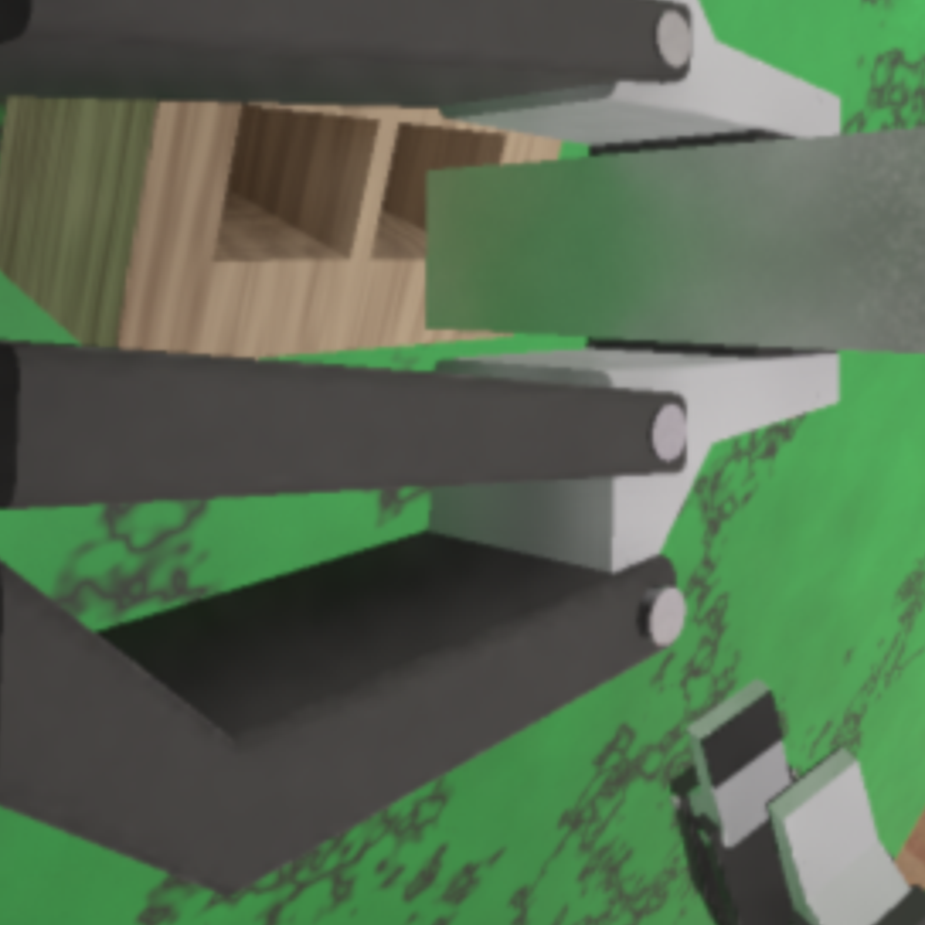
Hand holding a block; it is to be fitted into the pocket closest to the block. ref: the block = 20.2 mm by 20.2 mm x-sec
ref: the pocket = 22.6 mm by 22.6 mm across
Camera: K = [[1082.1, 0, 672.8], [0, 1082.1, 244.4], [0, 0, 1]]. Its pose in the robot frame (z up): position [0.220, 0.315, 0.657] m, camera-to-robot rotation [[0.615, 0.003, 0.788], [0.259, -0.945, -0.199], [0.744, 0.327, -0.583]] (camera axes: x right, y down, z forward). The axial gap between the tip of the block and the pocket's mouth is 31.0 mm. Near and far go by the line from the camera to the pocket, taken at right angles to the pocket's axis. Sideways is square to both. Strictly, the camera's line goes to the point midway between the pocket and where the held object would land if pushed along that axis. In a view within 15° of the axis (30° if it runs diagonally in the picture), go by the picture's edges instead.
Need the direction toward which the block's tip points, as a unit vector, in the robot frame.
[0.00, -0.34, -0.94]

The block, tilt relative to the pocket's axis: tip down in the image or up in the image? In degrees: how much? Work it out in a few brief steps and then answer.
Tip at [485, 252]
50 mm back along its center line: [806, 247]
If it were straight, that would be at [783, 405]
The difference has a component of 148.0 px up in the image
At about 9.31 px/mm, that's 148.0 / 9.31 = 15.9 mm
Its tail end leans asin(15.9 / 50) = 19° that way, so its tip points down in the image
=> 19 degrees down

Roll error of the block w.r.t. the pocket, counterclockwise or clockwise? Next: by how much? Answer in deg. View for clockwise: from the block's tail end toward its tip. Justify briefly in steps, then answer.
Across its tip, its midline runs from [484, 327] to [486, 177]
Matched to the pocket, that would run from [486, 327] to [484, 177]
So it's rolled about 2° clockwise
=> 2 degrees clockwise

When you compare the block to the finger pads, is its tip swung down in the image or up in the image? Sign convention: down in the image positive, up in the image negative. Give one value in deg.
0

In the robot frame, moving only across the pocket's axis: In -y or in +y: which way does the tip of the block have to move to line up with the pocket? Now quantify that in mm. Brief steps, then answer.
Move down in the image ≈ 4.1 mm, along [-0.36, -0.93, 0.00]
Move away from the camera ≈ -8.0 mm, along [0.93, -0.36, 0.00]
y: 4.1 × -0.93 + -8.0 × -0.36 = -0.9 mm
=> 0.9 mm -y

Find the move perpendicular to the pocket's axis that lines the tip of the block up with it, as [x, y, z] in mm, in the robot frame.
[-9.0, -0.9, 0.0]

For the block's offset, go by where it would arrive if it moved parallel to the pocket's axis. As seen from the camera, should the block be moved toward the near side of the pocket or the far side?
near

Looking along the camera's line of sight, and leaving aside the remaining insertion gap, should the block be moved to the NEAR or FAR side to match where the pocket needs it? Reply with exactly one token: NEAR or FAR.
NEAR
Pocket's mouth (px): [299, 187]
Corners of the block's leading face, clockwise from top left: [427, 170], [539, 183], [537, 325], [424, 329]
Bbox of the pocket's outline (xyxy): [212, 103, 380, 261]
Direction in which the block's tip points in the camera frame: [-0.79, 0.01, 0.61]
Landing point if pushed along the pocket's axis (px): [353, 184]
